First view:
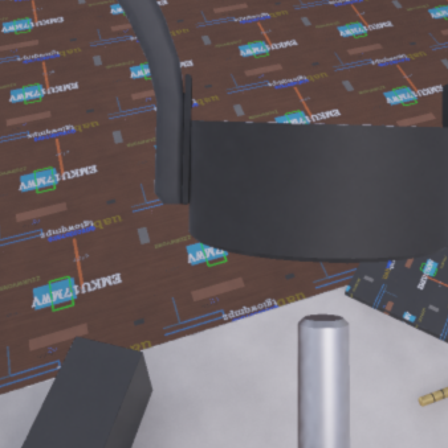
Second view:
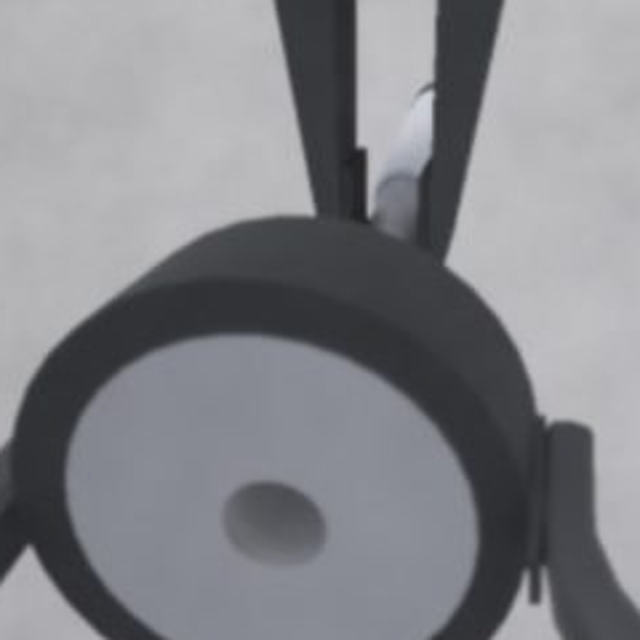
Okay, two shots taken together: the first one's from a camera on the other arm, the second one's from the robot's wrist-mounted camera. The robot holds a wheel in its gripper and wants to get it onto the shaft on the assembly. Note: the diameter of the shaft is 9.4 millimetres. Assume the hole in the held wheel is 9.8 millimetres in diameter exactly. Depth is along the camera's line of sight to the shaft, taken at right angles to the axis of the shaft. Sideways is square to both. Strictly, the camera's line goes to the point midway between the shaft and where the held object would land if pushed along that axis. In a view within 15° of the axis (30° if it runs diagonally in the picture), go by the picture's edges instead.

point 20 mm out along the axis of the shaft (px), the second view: (311, 454)
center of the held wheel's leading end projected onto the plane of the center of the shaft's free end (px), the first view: (319, 318)
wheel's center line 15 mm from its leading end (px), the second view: (291, 494)
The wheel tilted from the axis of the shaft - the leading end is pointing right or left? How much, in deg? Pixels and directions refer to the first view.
2° left
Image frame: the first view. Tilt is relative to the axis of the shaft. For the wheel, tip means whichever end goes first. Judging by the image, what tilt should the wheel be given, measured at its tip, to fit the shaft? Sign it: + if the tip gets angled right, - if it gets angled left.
2°
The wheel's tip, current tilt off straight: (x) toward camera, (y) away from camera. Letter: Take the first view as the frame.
y
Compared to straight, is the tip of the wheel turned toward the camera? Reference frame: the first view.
No
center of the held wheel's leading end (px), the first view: (319, 235)
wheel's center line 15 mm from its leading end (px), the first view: (321, 154)
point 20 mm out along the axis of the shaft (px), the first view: (322, 208)
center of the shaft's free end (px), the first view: (323, 317)
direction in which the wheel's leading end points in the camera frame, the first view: [-0.03, 1.00, 0.02]
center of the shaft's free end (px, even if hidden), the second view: (346, 361)
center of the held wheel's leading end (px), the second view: (327, 425)
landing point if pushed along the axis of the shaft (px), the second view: (352, 359)
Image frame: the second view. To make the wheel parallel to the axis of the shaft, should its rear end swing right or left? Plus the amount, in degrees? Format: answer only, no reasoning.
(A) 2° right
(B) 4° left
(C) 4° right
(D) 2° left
C
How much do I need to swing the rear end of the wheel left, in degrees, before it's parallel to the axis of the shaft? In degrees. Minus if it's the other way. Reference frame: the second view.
-4
